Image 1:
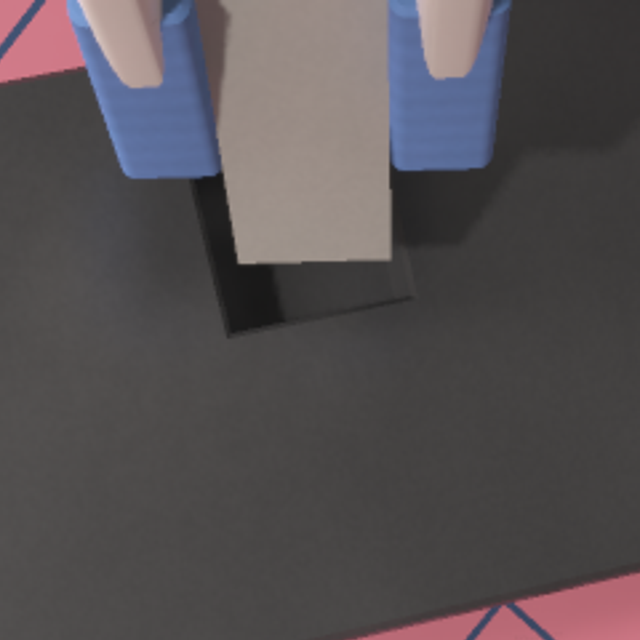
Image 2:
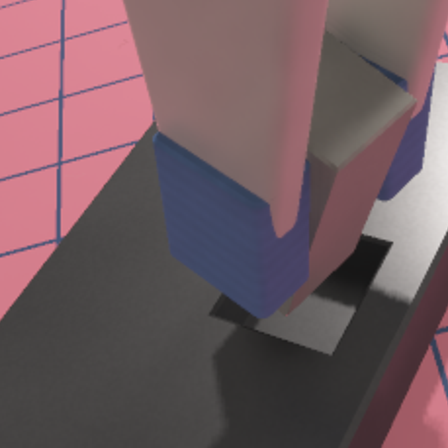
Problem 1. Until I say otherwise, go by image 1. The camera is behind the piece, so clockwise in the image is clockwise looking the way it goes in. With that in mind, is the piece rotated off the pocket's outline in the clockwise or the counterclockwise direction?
It's rotated off in the clockwise direction.
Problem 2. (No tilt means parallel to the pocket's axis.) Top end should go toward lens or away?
toward
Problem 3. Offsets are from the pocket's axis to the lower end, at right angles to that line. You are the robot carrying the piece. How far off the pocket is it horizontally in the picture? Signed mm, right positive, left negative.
+1.2 mm
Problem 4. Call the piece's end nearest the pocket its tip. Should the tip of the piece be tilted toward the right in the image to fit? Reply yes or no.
no
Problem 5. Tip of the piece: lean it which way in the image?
Left
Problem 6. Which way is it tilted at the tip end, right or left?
right
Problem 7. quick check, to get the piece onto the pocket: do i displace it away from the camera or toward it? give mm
away from the camera, 0.8 mm
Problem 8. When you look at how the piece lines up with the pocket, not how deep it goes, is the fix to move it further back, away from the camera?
Yes
